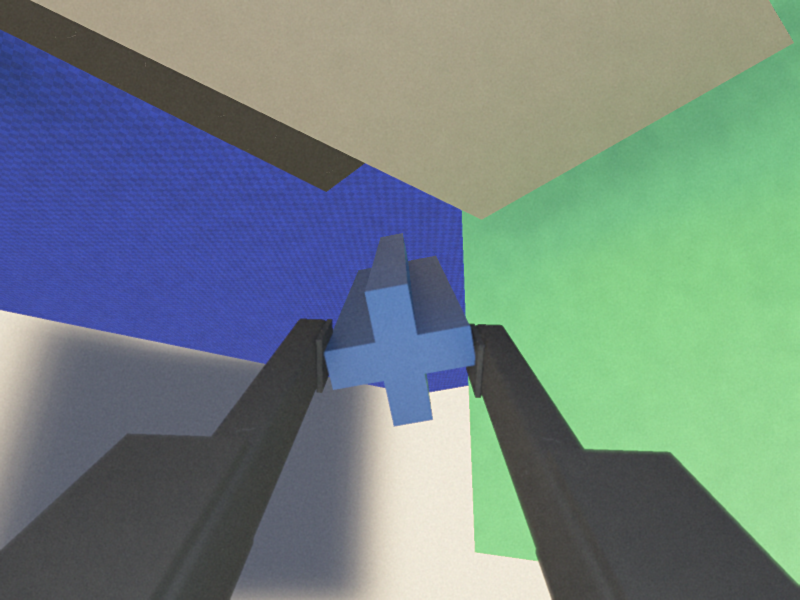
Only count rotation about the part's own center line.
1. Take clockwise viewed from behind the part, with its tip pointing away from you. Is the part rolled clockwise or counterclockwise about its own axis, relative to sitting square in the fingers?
counterclockwise
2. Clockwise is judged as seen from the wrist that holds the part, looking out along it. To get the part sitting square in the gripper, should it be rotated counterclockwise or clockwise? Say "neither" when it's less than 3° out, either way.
clockwise
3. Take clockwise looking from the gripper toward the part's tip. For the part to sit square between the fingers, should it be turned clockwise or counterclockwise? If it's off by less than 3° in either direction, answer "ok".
clockwise
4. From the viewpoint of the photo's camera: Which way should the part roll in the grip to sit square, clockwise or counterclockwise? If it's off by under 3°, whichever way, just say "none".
clockwise
